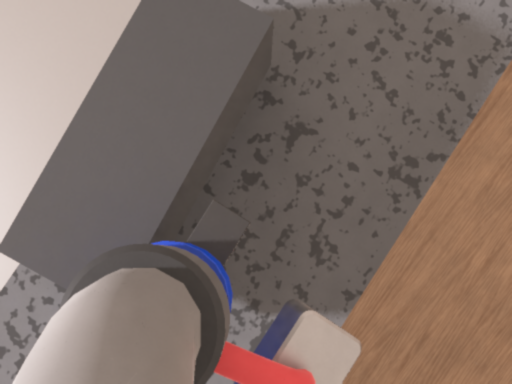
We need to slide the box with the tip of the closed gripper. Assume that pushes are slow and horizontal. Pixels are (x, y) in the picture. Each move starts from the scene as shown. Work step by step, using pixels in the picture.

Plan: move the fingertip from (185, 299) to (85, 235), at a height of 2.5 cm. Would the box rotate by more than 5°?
Center of mass: (151, 145)
Looking along the push, its line passes 7.2 cm left of the center of mass.
Pushing on the left turns it clockwise.
Answer: Yes

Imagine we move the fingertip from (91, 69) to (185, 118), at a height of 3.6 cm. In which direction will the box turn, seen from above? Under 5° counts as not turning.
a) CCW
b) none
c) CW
Center of mass: (151, 145)
Looking along the push, its line passes 2.6 cm left of the center of mass.
Pushing on the left turns it clockwise.
Answer: c
